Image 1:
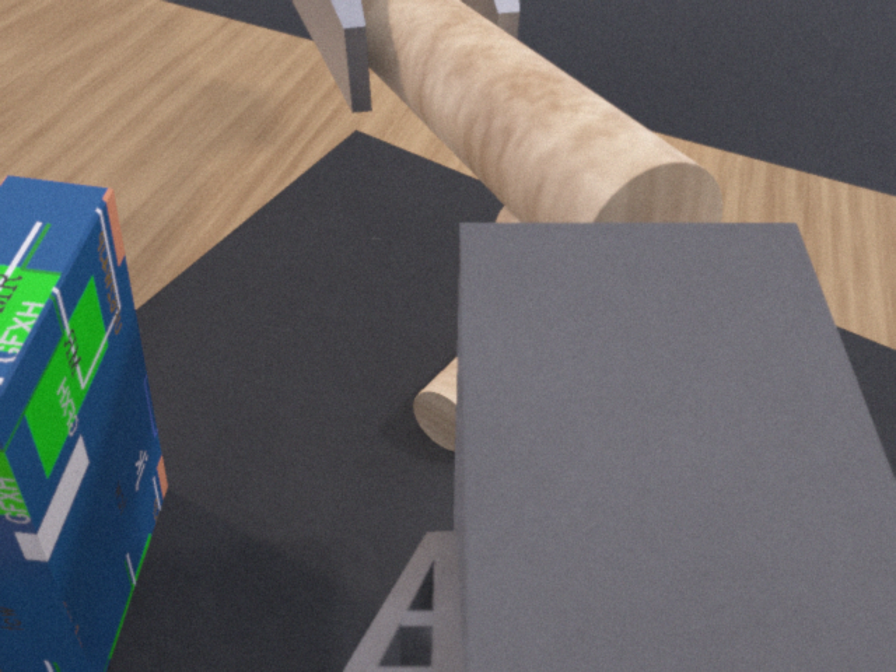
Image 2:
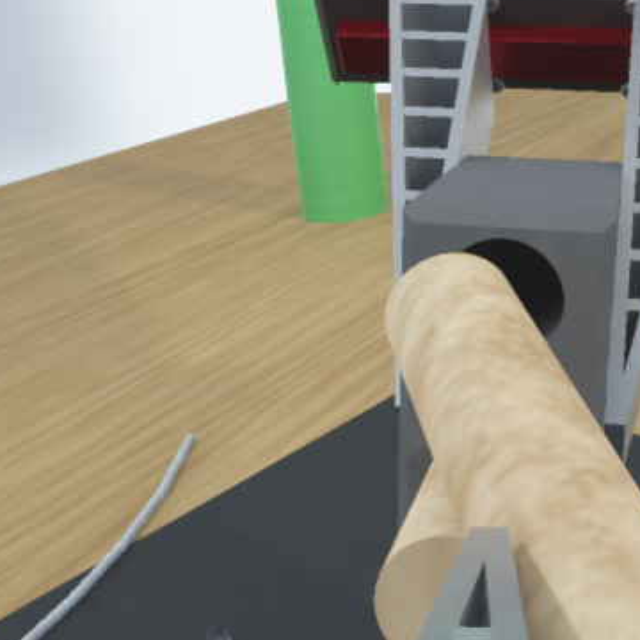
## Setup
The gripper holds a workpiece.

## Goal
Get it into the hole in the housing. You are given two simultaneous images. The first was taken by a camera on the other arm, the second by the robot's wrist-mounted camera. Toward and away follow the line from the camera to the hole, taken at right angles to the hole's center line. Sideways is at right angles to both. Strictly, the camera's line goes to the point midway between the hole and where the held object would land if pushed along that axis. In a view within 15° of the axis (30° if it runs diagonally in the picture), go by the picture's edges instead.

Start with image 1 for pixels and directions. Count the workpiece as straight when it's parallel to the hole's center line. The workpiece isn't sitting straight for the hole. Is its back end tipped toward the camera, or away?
Away
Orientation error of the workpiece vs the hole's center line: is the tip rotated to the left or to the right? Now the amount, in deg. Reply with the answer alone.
right, 26 degrees
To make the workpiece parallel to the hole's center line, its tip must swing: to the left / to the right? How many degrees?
left, 26 degrees
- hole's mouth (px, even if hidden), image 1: (609, 300)
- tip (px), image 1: (653, 238)
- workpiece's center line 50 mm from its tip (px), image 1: (478, 91)
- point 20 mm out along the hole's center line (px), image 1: (590, 183)
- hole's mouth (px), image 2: (500, 300)
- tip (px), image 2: (449, 313)
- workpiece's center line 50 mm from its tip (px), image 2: (553, 521)
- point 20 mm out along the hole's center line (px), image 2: (483, 335)
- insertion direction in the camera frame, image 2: [0.16, -0.23, 0.96]
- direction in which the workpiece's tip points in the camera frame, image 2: [-0.23, -0.43, 0.87]
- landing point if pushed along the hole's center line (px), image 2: (460, 296)
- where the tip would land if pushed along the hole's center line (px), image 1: (667, 299)
